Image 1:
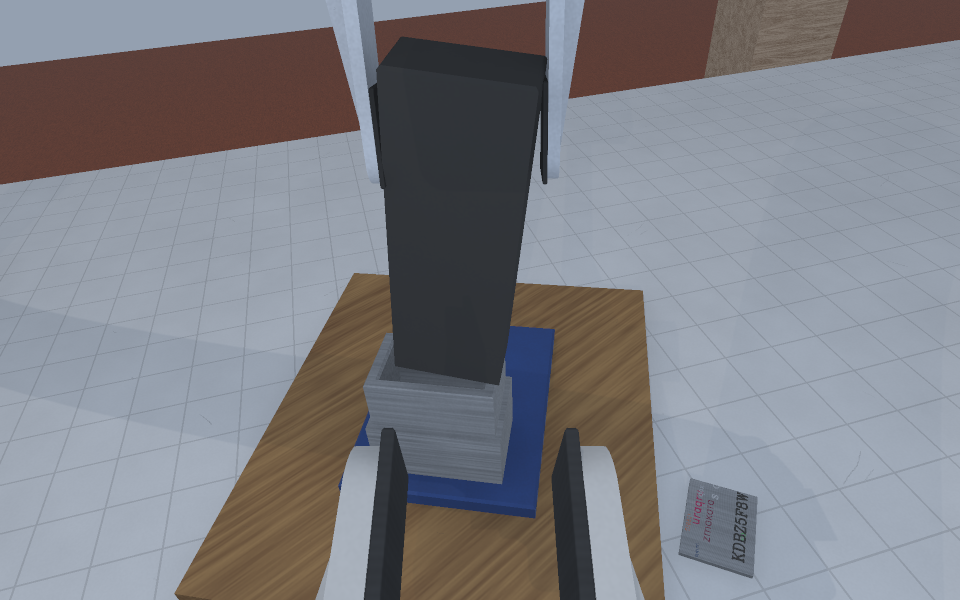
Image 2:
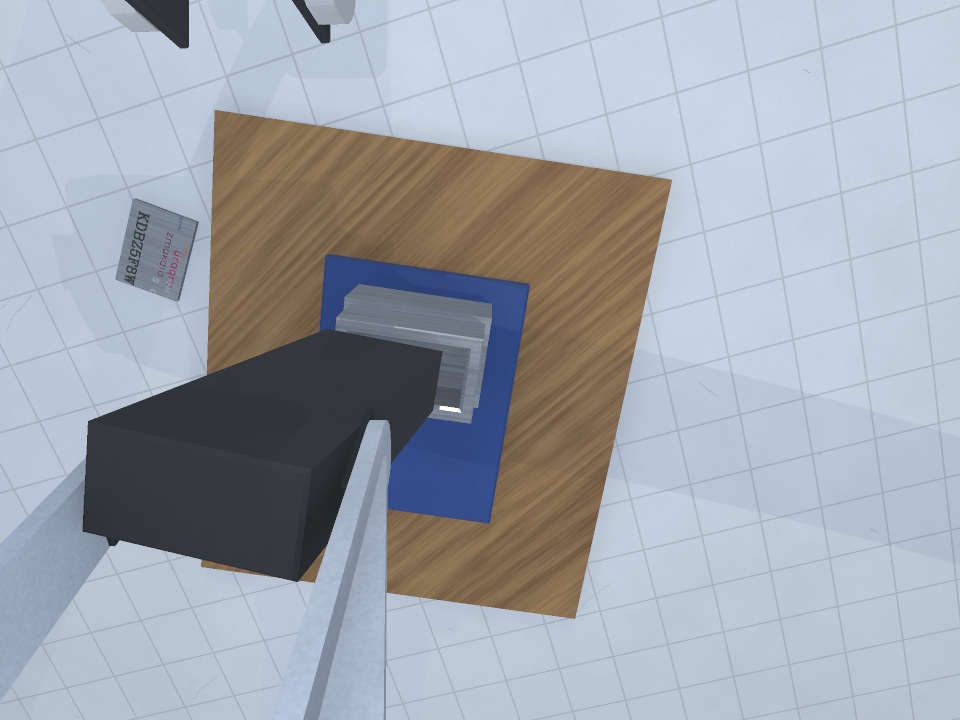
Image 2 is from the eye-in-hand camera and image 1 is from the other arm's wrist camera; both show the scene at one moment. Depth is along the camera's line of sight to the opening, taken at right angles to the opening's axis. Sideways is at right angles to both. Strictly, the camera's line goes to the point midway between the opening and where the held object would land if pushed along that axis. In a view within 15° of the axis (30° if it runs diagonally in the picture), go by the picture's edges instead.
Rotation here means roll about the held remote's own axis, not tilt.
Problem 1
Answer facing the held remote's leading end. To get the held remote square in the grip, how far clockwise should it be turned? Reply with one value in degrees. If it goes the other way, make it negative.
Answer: 8.7
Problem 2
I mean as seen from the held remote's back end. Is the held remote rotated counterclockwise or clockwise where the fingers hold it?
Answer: Clockwise
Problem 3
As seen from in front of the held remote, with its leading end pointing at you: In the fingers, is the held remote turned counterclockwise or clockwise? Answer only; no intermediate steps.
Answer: Counterclockwise
